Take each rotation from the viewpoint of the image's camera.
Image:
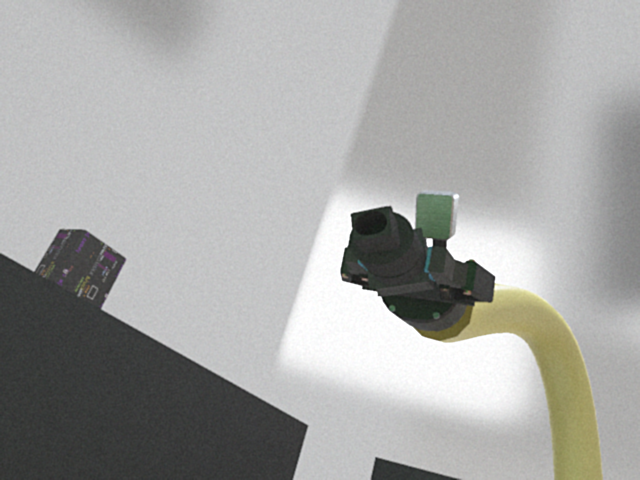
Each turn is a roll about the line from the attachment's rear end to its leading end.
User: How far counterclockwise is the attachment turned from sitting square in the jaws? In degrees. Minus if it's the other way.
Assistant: 17
